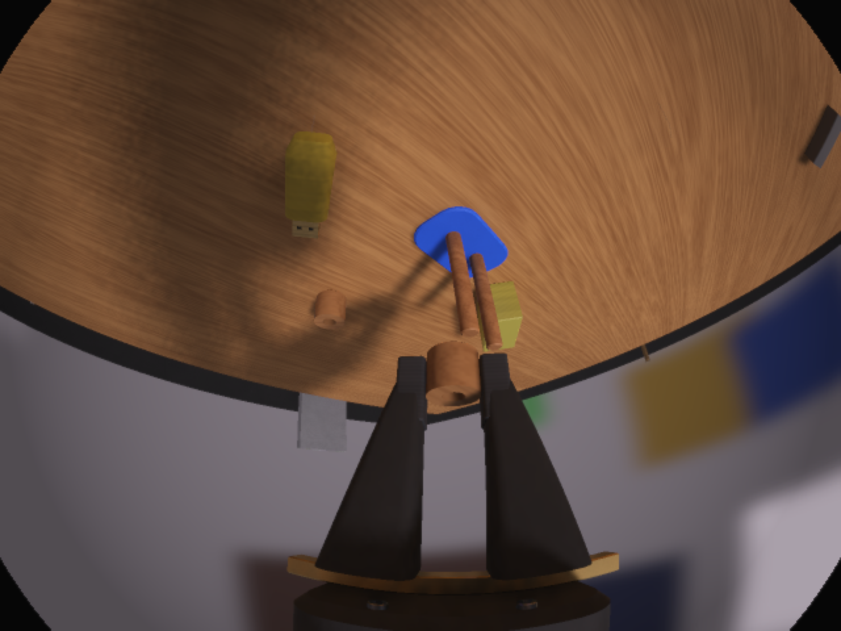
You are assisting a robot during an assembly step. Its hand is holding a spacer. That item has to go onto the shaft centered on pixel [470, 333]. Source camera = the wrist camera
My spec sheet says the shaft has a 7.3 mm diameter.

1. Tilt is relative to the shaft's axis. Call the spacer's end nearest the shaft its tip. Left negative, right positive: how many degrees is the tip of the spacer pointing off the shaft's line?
4°

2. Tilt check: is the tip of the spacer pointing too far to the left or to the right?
right

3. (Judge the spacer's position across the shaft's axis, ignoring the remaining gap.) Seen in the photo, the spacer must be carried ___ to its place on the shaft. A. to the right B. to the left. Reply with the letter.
A

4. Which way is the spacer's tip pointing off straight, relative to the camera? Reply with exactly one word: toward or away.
away
